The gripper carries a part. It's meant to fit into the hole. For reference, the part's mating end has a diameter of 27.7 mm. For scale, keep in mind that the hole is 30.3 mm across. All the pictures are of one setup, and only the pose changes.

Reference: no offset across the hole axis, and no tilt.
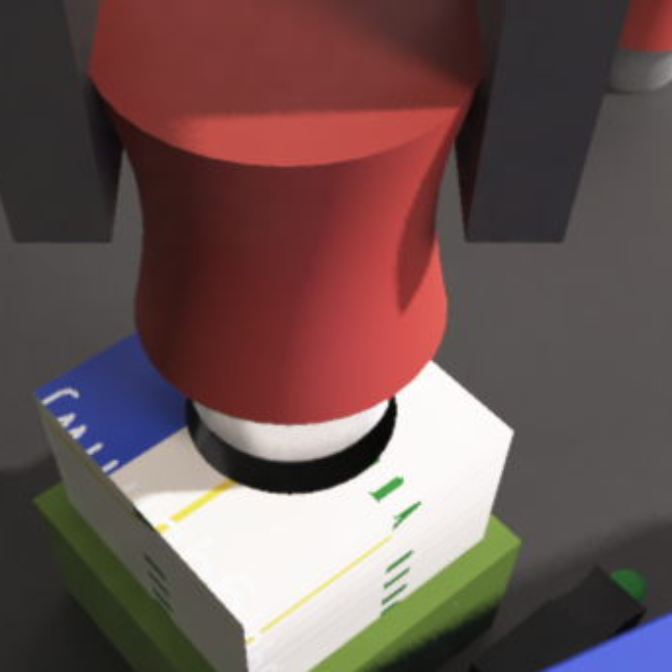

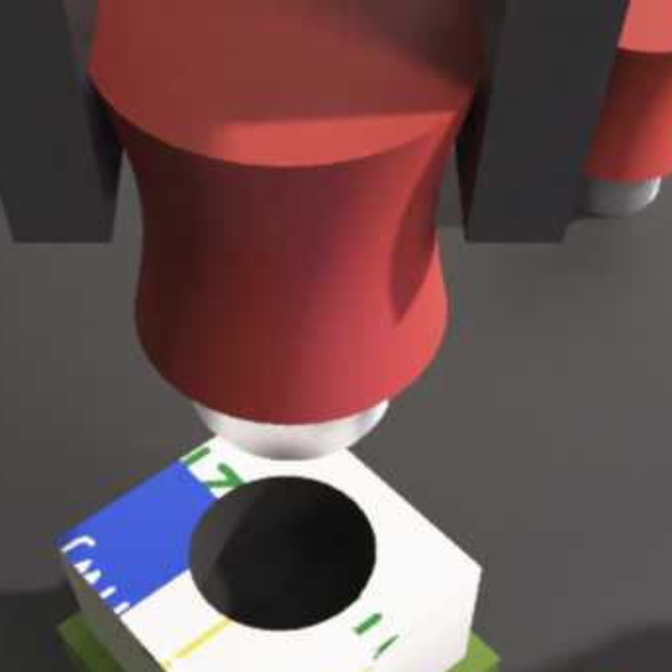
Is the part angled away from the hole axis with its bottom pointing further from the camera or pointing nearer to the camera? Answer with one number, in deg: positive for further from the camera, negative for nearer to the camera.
3

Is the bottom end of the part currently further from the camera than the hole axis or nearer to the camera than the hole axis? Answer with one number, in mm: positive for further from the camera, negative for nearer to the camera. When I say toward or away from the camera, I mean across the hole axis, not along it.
6
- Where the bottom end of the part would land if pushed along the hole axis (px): (300, 516)

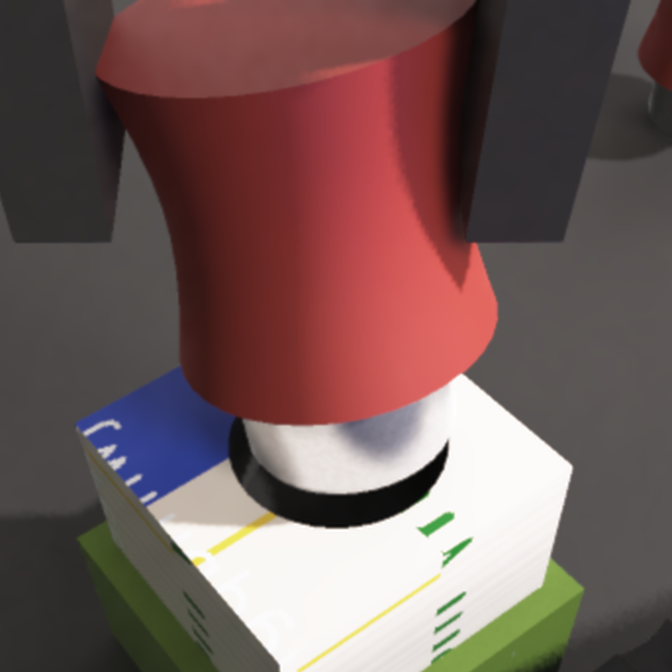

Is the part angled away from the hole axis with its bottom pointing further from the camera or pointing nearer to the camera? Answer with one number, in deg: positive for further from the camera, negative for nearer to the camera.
-10

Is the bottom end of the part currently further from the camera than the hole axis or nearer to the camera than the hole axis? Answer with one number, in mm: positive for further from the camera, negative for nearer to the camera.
-1
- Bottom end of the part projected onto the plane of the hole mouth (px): (352, 445)

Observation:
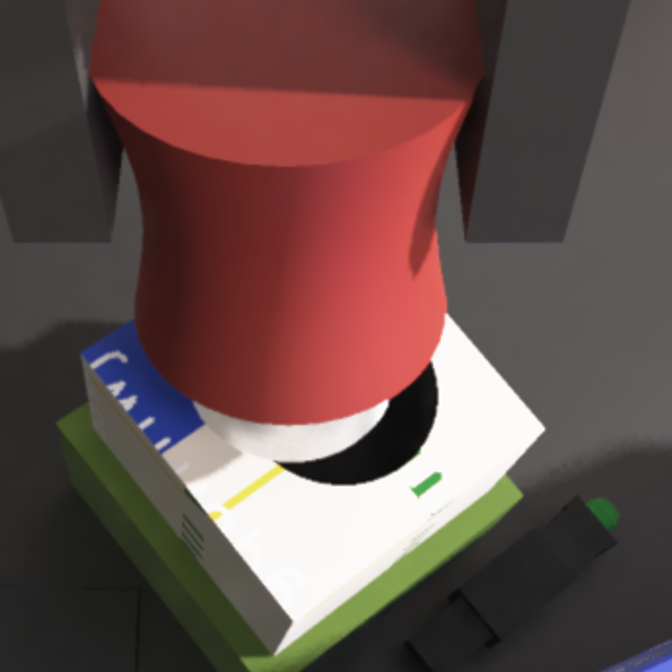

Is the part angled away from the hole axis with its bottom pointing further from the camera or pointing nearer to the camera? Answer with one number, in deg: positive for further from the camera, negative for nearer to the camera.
-13

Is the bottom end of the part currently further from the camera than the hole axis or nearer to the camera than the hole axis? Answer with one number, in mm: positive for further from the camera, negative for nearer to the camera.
-5
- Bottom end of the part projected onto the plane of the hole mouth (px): (285, 403)

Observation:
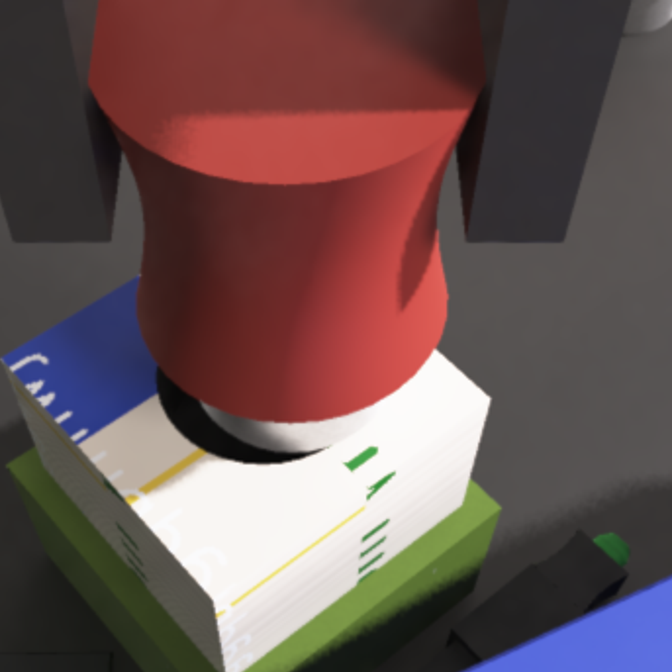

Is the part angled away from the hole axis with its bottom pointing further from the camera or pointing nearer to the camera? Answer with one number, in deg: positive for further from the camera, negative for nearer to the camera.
0

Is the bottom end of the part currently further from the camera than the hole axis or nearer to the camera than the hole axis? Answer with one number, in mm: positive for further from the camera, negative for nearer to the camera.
0
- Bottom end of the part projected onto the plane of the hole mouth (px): (292, 373)

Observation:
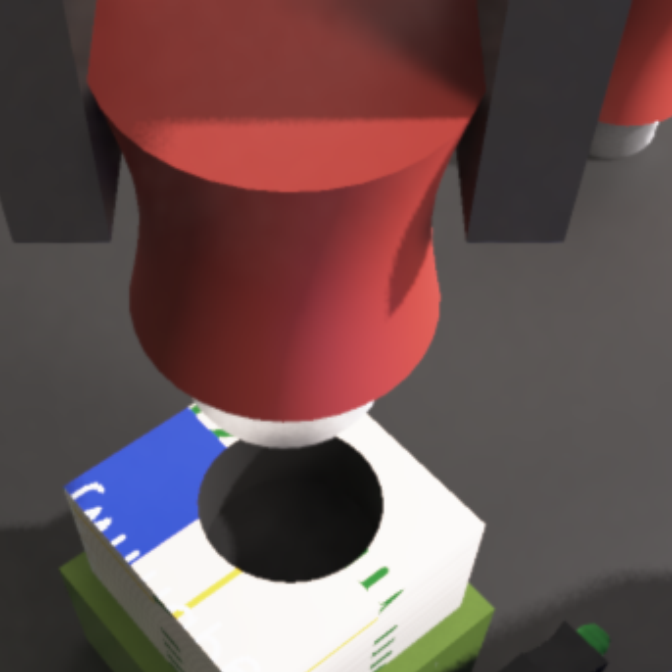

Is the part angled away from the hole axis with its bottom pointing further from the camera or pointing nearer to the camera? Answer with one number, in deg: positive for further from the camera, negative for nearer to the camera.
4

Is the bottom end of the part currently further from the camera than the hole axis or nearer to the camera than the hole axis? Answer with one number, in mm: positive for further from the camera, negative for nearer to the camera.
3
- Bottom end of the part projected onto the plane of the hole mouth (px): (285, 483)

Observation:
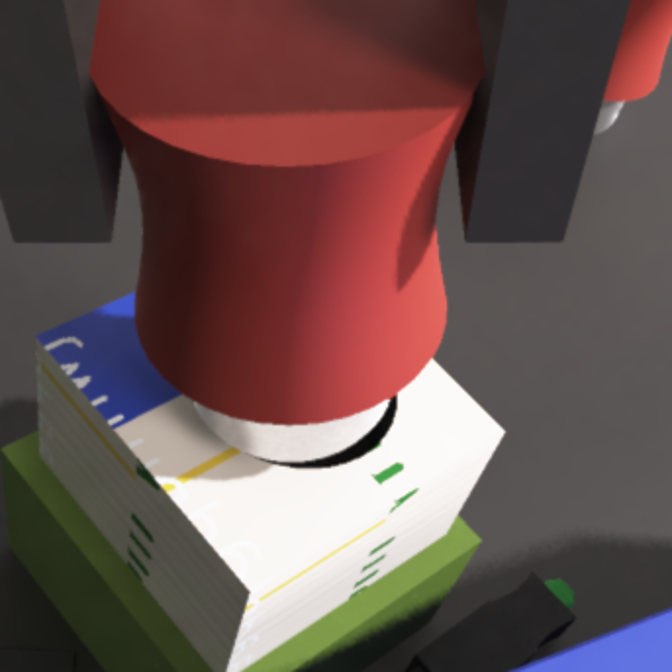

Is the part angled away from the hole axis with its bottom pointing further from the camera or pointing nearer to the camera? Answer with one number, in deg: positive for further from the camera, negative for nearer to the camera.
3

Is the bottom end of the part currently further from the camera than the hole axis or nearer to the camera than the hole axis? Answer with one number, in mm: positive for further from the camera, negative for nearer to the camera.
-4
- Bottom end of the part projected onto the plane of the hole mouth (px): (285, 404)

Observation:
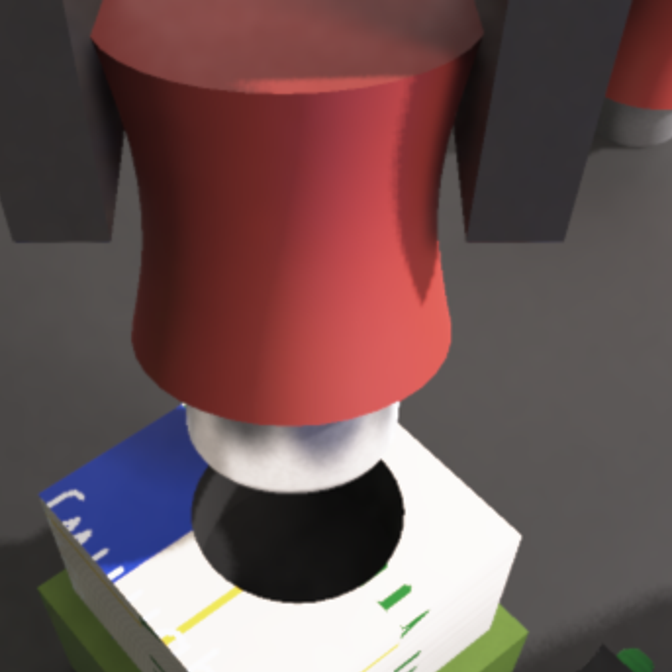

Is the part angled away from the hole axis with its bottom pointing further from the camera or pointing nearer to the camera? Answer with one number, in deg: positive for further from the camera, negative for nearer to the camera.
-13

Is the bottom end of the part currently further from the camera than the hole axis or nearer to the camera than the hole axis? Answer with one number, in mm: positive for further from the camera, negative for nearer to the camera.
5
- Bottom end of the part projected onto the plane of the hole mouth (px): (292, 479)
